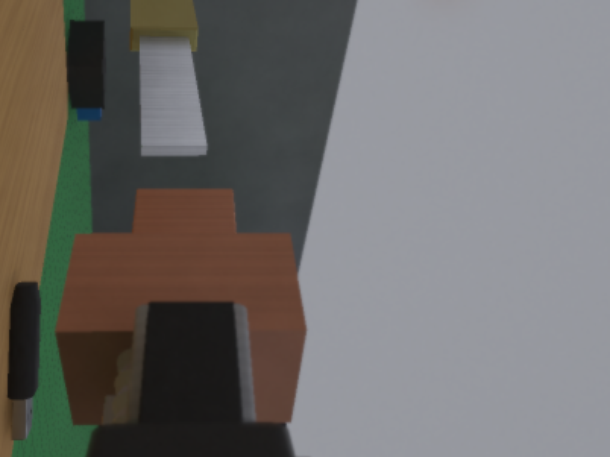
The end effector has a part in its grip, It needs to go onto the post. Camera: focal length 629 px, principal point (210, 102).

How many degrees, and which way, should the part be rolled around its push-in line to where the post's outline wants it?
3° clockwise.
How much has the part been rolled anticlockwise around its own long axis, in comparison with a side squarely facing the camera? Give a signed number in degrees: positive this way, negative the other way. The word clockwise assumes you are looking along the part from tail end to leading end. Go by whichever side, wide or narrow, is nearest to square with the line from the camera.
1
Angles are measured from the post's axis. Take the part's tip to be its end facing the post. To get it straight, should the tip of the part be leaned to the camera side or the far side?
Lean it 2° to the far side.
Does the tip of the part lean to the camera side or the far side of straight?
It leans to the camera side, by 2°.
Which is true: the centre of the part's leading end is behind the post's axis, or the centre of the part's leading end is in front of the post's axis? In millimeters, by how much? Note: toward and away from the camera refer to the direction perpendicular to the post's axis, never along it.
behind, 2 mm
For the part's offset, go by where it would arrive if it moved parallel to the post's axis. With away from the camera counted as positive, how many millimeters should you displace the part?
-2 mm
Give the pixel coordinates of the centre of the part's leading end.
(185, 201)
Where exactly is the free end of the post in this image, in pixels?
(174, 150)
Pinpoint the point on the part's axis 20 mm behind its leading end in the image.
(183, 292)
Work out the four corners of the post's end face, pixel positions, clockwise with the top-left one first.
(141, 146), (207, 146), (206, 155), (141, 155)
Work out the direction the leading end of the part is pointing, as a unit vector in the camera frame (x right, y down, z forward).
[-0.02, -0.56, 0.83]
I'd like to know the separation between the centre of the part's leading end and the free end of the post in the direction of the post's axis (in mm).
13 mm
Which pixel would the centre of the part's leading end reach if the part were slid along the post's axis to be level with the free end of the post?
(180, 157)
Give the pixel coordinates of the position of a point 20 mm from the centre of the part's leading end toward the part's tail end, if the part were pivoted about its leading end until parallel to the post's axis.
(194, 288)
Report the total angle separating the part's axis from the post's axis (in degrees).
5°
